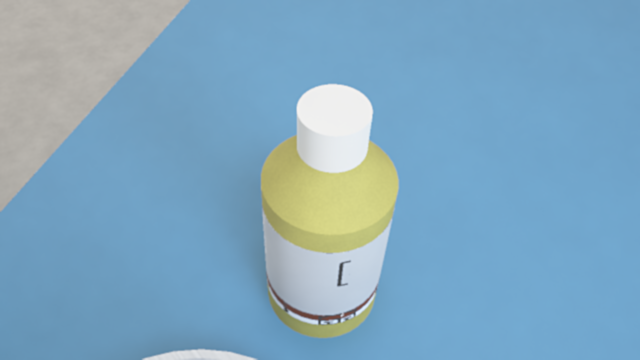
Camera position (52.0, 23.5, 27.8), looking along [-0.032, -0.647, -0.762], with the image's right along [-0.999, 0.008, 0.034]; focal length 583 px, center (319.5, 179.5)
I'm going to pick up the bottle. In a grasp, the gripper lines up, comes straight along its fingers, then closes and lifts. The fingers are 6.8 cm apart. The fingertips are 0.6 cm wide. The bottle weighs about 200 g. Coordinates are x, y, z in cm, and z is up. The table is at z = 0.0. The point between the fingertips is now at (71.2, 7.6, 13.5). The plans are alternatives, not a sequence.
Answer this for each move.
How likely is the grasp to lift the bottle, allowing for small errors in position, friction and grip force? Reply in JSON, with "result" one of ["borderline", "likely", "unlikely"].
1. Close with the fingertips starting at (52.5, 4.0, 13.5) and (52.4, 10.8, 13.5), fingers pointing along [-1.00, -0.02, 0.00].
{"result": "unlikely"}
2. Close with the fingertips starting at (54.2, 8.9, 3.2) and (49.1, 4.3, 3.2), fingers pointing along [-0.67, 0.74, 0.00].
{"result": "borderline"}
